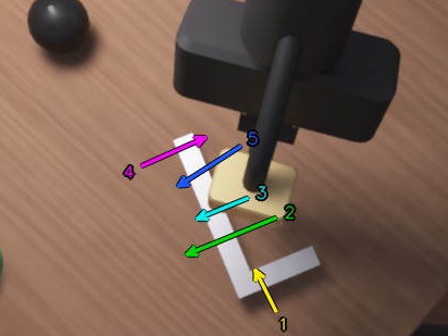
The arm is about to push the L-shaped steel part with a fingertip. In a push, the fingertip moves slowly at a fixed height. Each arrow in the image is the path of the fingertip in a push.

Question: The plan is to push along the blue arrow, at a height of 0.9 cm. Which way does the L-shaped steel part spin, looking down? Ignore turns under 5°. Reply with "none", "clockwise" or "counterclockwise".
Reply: counterclockwise
